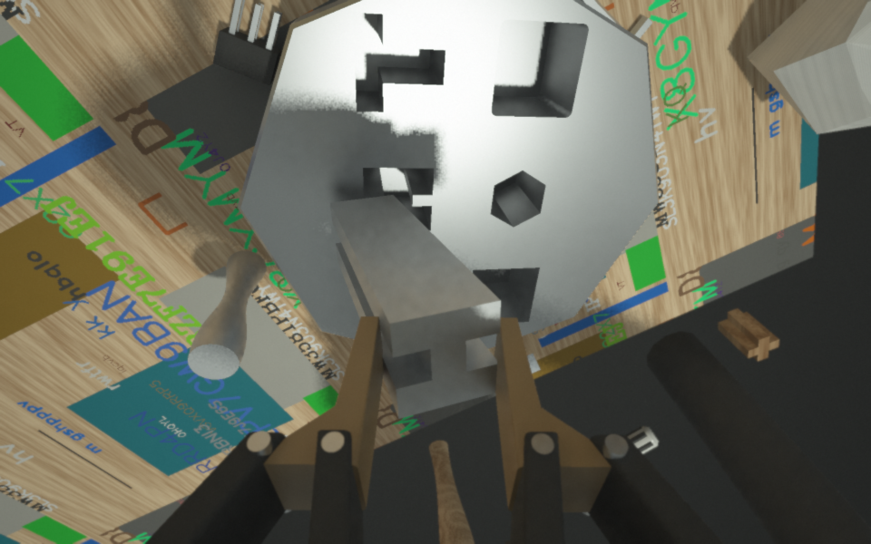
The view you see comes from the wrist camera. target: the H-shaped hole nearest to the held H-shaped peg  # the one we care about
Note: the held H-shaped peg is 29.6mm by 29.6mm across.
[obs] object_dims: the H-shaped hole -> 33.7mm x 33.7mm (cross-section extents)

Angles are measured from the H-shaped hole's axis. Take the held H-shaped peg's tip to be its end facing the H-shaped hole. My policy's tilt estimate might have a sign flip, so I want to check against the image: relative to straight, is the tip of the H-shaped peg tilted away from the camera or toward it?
The tip is tilted away from the camera.
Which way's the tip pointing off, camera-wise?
Away from the camera.
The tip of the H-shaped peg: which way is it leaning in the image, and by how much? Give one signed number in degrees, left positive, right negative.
10.5°
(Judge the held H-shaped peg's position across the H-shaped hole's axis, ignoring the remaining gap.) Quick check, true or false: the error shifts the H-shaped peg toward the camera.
False
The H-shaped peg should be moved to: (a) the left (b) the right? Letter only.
b
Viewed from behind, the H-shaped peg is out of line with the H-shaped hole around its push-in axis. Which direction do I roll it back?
Clockwise
